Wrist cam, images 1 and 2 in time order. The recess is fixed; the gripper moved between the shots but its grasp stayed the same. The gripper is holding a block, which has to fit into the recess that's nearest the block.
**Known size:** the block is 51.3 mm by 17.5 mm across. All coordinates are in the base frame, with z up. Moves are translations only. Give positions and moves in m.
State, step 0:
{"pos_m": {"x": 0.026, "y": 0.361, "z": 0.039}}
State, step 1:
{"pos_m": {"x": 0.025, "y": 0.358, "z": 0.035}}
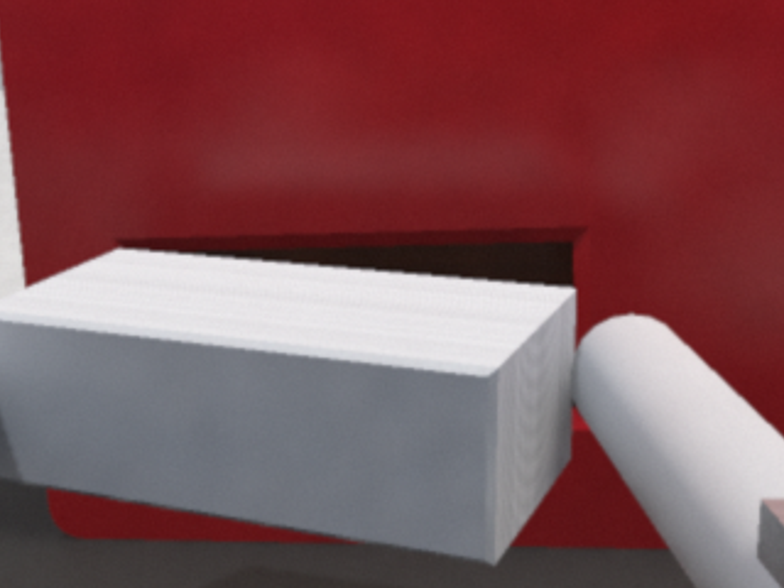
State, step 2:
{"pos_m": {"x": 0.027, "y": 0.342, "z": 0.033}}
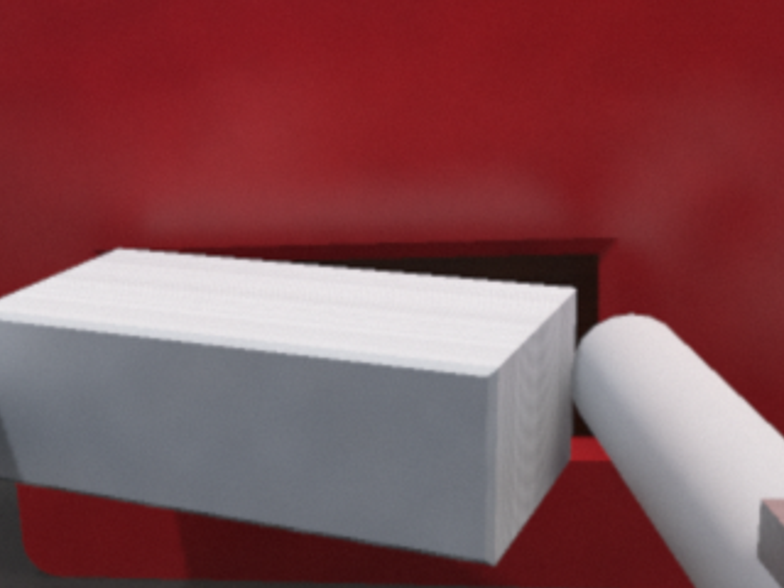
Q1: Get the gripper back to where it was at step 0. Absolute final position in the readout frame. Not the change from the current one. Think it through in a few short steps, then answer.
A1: Now at {"x": 0.027, "y": 0.342, "z": 0.033}
Move by {"x": -0.001, "y": 0.019, "z": 0.006}
x: 0.027 - 0.001 = 0.026
y: 0.342 + 0.019 = 0.361
z: 0.033 + 0.006 = 0.039
So: {"x": 0.026, "y": 0.361, "z": 0.039}
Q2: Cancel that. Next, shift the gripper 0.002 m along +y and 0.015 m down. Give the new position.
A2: {"x": 0.027, "y": 0.344, "z": 0.018}
